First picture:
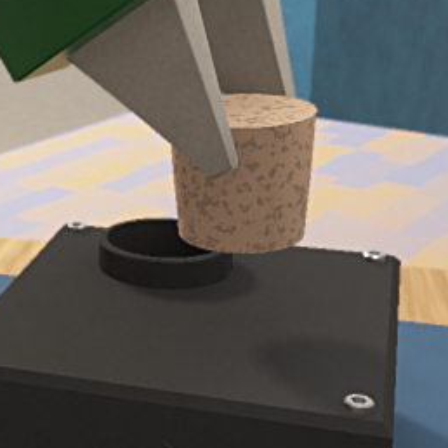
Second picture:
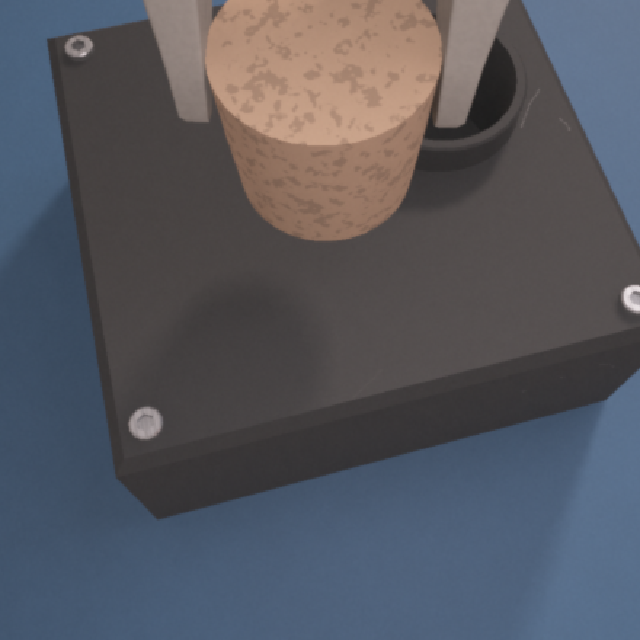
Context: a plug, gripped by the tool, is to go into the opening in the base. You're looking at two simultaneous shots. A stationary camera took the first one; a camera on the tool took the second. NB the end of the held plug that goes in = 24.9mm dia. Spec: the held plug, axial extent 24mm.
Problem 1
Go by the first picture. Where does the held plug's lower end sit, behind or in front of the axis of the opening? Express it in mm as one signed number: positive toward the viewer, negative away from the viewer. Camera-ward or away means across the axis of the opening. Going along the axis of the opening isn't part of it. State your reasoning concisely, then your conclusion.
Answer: The first picture: lower end at x=240, y=232, opening at x=165, y=237
The second picture: lower end at x=326, y=166, opening at x=437, y=74
Let g be the gap along the axis, d the offset away from the first picture's camera, and s the offset to the right in the first picture
s ≈ 14.8 mm
In the first picture it looks 1.7 mm out along the axis: 0.94 g + 0.33 d - 0.01 s = 1.7
In the second picture it looks -12.2 mm across the axis (right is positive): 0.8 d + 0.6 s = -12.2
Solving: g = 11.2 mm, d = -26.4 mm
Answer: 26.4
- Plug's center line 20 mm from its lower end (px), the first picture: x=241, y=129
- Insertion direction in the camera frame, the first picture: [0.02, 0.96, 0.28]
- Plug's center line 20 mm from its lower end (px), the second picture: x=323, y=69
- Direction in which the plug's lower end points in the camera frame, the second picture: [0.02, 0.47, 0.88]
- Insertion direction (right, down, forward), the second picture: [-0.01, 0.44, 0.90]
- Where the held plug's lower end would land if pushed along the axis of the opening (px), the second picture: x=324, y=206
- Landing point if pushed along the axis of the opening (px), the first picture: x=238, y=286
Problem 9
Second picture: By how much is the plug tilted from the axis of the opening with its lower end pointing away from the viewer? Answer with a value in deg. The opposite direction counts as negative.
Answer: -2
